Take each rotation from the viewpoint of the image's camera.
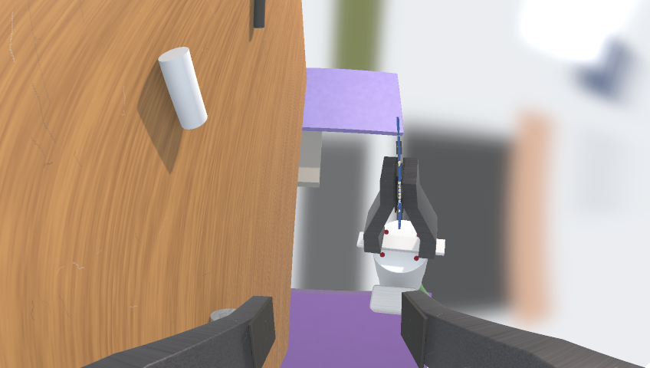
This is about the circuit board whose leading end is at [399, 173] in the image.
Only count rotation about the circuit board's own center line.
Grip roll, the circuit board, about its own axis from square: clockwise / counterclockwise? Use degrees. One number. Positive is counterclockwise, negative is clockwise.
3.7

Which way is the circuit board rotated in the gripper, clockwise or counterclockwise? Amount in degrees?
3.7° counterclockwise
